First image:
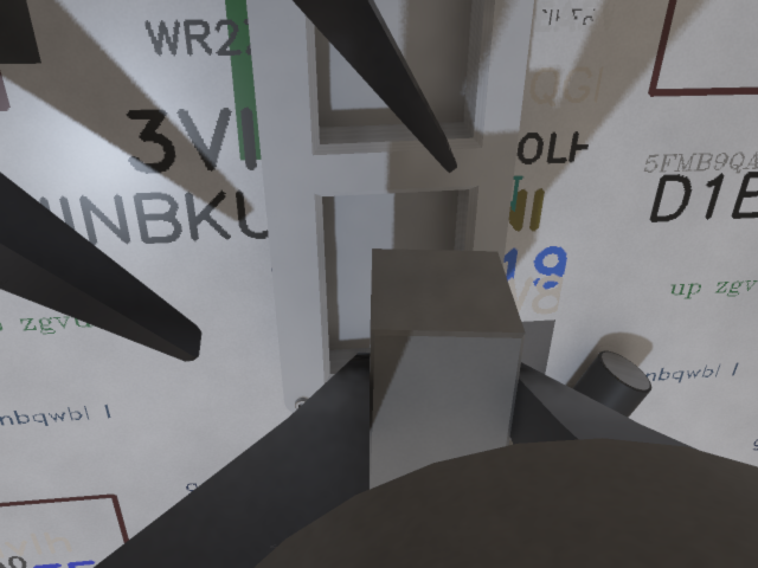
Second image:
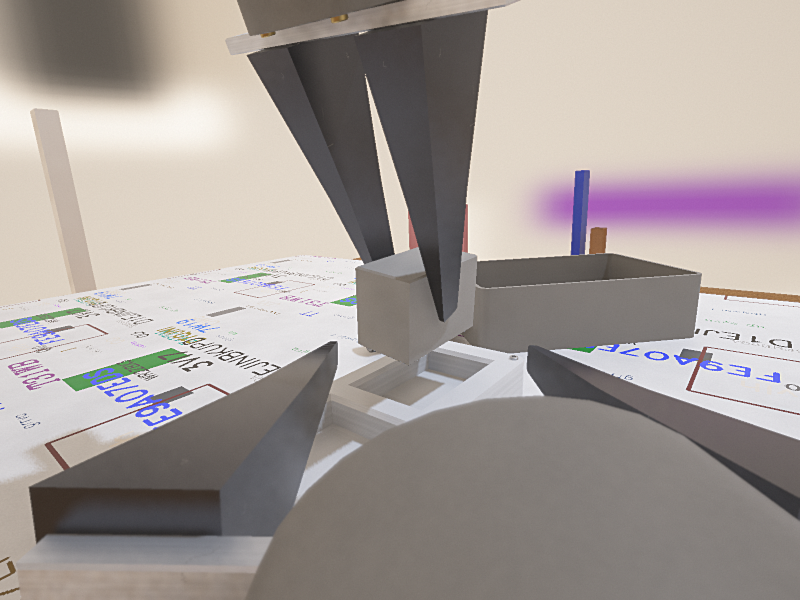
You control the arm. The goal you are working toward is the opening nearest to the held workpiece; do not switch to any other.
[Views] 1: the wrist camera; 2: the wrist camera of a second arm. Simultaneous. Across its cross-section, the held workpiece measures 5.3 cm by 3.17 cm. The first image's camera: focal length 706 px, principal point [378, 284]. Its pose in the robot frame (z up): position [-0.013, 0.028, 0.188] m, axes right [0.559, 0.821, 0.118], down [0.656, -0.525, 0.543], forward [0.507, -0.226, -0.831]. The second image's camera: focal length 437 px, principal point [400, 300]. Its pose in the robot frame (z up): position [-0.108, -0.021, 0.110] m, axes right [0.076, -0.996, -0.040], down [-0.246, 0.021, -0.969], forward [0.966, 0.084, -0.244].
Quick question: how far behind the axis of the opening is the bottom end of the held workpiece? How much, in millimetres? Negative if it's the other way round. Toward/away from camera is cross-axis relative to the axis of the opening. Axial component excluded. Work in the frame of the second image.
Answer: 7.2
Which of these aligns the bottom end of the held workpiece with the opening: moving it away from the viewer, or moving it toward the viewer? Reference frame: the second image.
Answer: Toward
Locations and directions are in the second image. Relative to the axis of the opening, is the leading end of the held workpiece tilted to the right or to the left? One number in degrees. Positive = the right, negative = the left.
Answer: -3
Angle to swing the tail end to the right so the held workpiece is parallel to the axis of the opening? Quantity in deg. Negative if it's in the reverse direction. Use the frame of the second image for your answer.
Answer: -3
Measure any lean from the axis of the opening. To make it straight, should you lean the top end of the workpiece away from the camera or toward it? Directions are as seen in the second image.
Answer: away
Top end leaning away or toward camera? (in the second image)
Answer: toward
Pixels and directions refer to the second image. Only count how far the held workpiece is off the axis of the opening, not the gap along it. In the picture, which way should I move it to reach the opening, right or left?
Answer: right
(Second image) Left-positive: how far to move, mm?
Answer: -3.0 mm
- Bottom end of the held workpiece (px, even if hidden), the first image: [428, 336]
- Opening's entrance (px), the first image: [395, 292]
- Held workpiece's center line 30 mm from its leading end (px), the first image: [436, 406]
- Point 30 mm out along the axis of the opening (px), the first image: [412, 358]
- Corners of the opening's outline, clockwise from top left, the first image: [322, 200], [470, 192], [456, 368], [330, 378]
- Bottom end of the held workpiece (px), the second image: [417, 335]
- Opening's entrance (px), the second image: [424, 372]
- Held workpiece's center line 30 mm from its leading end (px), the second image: [418, 279]
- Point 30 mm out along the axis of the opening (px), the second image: [423, 314]
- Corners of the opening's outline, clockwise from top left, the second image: [353, 384], [427, 346], [489, 360], [420, 407]
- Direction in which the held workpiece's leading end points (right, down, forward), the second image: [0.00, 0.93, 0.37]
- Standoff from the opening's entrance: 16.6 mm
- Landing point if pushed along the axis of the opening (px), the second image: [418, 366]
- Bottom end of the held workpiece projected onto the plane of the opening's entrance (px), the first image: [418, 302]
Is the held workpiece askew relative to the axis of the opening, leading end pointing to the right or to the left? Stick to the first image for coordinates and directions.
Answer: Right
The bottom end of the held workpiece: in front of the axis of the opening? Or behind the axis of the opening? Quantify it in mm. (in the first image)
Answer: Behind, 5.5 mm
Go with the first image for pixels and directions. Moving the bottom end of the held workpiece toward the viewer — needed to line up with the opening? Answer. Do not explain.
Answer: Yes
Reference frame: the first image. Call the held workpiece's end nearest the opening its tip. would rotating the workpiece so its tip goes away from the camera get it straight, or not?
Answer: no
